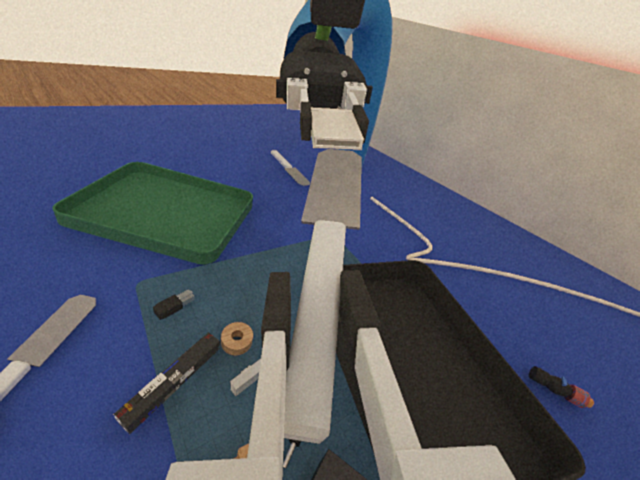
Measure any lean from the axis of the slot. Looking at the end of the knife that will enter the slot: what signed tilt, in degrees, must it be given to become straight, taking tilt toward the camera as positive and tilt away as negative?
4°

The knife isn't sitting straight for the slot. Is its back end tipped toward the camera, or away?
Toward

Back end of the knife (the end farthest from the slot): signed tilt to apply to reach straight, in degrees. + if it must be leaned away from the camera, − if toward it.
4°

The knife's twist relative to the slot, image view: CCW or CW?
CCW

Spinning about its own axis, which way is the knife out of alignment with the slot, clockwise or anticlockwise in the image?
It's out anticlockwise.

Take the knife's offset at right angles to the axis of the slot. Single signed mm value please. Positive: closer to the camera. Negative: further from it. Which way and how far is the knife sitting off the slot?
2.0

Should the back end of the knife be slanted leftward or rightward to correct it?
It should be slanted rightward.
